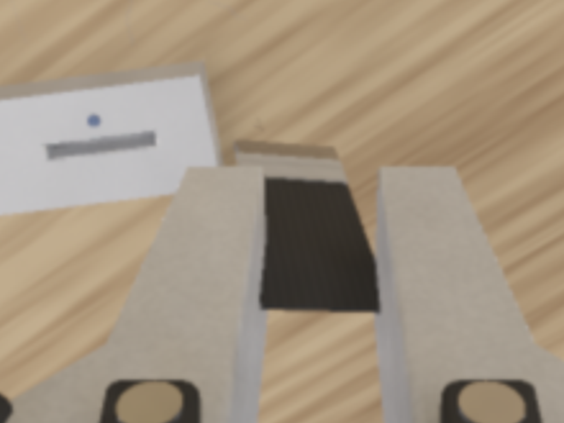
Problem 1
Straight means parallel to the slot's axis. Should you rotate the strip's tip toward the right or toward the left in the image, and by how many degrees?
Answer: Toward the right, 8°
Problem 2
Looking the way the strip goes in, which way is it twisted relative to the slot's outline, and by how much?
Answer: Clockwise, 17°
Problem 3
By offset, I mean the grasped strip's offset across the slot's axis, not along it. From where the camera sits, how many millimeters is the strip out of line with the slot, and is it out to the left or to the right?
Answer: 27 mm, to the right
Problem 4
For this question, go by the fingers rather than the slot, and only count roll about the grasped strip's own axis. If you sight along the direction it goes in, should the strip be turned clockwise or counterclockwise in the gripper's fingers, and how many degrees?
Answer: Counterclockwise, 10 degrees
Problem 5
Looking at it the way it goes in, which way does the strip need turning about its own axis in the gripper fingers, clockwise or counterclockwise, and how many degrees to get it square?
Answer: 10° counterclockwise
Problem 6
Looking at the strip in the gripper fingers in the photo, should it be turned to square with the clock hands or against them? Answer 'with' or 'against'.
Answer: against
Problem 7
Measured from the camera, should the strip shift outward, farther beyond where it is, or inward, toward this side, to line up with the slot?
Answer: Outward
